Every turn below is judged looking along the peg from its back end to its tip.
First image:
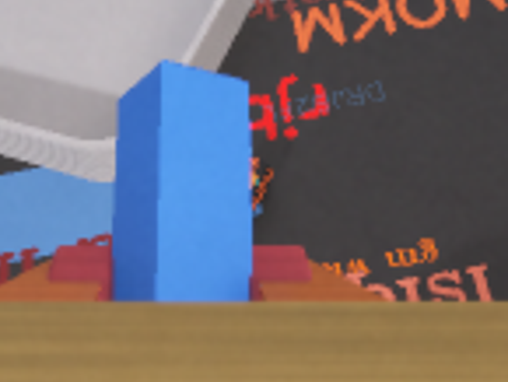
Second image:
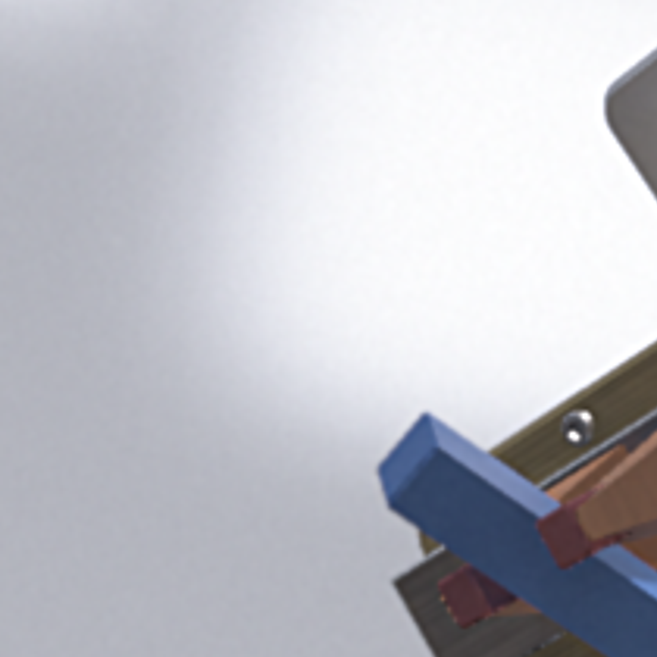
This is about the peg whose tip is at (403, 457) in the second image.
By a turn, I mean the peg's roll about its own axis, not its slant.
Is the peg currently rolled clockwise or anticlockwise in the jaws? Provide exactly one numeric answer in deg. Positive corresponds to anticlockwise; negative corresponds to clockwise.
-28

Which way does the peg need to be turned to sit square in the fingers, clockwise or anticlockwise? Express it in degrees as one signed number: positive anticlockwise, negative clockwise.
28
